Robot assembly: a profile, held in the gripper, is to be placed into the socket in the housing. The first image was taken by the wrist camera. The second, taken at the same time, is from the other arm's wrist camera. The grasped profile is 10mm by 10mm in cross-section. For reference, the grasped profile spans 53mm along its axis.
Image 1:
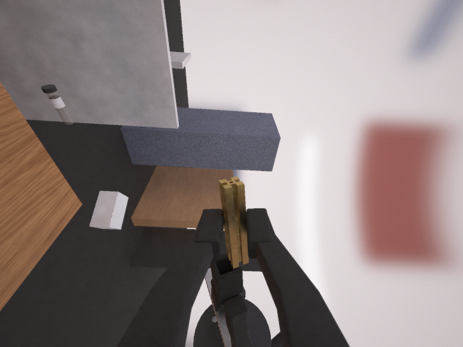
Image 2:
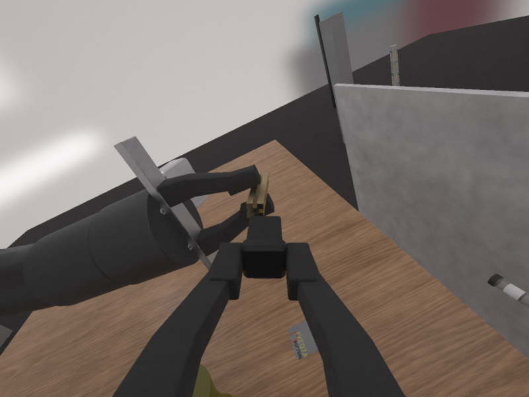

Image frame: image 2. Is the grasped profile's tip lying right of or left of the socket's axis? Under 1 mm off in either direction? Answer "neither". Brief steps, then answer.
Tip at (254, 210), socket at (265, 228)
Gap along the axis ≈ 8.8 mm
Pushed straight in, it lands at (253, 219)
Its miss has a component of 12.2 px left
Scale that way ≈ 1.77 px/mm
Offset = 12.2 / 1.77 = 6.9 mm
=> Left
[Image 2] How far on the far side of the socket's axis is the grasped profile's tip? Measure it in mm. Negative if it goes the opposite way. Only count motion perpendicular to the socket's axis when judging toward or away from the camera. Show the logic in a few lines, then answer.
Image 2: tip at (254, 210), socket at (265, 228)
Image 1: tip at (237, 259), socket at (225, 264)
Let g be the gap along the axis, d the offset away from image 2's camera, and s the offset to the right in image 2
s ≈ -6.9 mm
In image 2 it looks 10.1 mm out along the axis: 0.58 g - 0.81 d - 0.04 s = 10.1
In image 1 it looks 7.8 mm across the axis (right is positive): -0.94 d - 0.34 s = 7.8
Solving: g = 8.8 mm, d = -5.8 mm
=> -5.8
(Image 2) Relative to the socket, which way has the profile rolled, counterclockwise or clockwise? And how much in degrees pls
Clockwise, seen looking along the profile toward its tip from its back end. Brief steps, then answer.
Across its tip, its midline runs from (246, 210) to (263, 211)
Matched to the socket, that would run from (246, 210) to (263, 211)
So it's rolled about 0°
=> 0°
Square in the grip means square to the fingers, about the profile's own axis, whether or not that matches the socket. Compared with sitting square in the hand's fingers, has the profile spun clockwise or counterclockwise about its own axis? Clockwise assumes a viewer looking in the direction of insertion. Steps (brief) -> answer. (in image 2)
Across its tip, its midline runs from (246, 210) to (263, 211)
Square in the fingers, that would run from (247, 213) to (262, 208)
So it's rolled about 23° counterclockwise
=> Counterclockwise
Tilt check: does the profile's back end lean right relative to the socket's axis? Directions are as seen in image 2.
Yes
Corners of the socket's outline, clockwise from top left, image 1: (215, 260), (230, 255), (236, 268), (220, 274)
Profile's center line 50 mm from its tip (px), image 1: (231, 187)
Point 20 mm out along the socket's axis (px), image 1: (223, 242)
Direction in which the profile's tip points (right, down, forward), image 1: [0.08, 0.91, 0.41]
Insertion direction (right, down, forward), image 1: [0.05, 0.89, 0.45]
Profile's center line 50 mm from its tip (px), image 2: (262, 178)
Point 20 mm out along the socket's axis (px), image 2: (266, 210)
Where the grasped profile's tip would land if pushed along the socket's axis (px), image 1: (238, 269)
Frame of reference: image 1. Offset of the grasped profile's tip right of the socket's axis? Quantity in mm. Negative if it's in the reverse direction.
8.0
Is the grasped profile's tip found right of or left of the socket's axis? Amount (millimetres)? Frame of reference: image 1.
Right, 8.0 mm
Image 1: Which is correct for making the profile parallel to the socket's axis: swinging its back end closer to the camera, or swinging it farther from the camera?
Closer
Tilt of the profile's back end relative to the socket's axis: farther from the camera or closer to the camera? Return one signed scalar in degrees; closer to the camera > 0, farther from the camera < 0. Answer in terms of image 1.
-3
